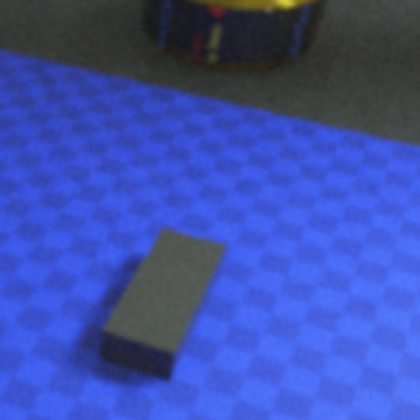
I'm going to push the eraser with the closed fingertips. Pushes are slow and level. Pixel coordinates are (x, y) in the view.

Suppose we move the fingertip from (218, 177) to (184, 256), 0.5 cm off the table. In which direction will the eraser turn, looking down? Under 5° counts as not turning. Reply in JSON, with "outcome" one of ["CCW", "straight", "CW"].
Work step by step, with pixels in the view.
In the view, it goes mostly down.
The center of mass is at (166, 299).
The push's line passes through the center of mass.
Pushing down, through the center of mass, slides it with almost no turn.
Answer: {"outcome": "straight"}
